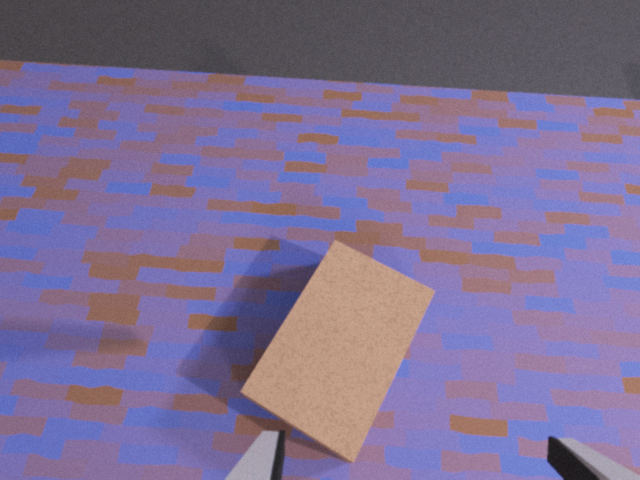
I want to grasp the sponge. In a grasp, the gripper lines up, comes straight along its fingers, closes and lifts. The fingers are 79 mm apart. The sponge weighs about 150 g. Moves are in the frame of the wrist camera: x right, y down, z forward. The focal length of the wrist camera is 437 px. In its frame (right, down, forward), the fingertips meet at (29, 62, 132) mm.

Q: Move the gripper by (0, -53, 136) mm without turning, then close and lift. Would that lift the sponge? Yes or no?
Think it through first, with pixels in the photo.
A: Open fingertips: (303, 252) and (432, 255)
Their height above the table: 19 mm
Way in: clear.
The fingers overlap it by 13 mm from their tips.
They meet a corner or a slope.
That's too steep for friction to hold.
Answer: No
